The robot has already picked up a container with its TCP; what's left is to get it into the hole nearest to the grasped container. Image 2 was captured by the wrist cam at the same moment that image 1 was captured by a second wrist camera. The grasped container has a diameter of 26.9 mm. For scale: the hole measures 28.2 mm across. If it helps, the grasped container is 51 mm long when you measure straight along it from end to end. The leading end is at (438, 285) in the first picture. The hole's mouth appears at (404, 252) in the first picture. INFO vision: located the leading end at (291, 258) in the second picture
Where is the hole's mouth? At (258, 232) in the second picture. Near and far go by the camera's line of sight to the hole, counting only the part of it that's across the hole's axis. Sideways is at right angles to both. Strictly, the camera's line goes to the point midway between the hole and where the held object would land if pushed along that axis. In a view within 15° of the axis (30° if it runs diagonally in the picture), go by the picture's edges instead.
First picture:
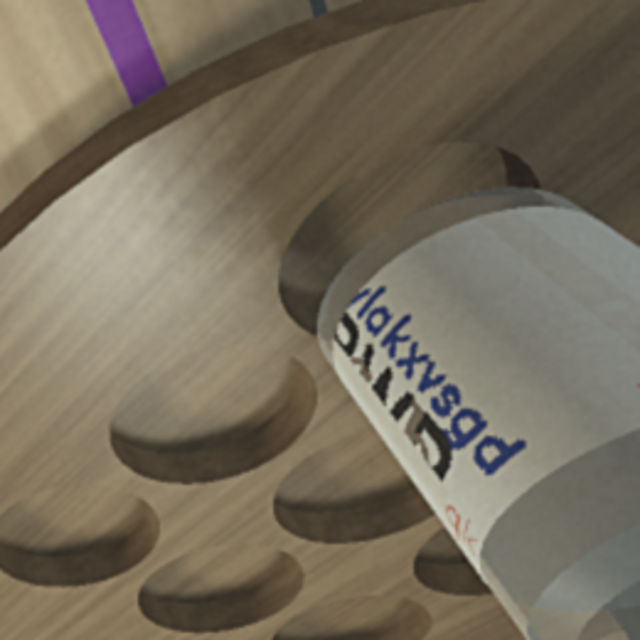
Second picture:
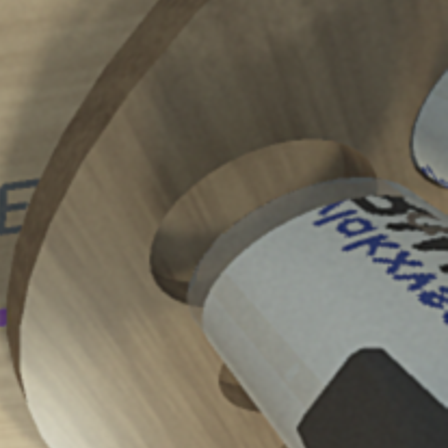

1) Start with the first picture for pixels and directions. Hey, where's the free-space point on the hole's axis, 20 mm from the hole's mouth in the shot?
(519, 365)
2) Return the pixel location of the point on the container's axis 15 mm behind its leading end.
(530, 377)
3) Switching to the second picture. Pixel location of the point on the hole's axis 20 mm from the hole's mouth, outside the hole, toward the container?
(362, 334)
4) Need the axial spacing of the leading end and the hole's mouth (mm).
6.3 mm
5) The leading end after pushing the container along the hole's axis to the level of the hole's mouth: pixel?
(262, 230)
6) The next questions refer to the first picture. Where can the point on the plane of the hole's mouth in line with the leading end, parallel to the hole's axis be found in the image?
(406, 254)
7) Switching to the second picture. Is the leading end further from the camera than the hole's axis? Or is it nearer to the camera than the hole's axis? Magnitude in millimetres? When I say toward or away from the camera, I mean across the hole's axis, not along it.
further, 0.2 mm
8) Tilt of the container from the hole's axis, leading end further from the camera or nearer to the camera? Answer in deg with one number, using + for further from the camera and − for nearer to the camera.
0
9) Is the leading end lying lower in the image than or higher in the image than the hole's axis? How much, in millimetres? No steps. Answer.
higher, 0.4 mm
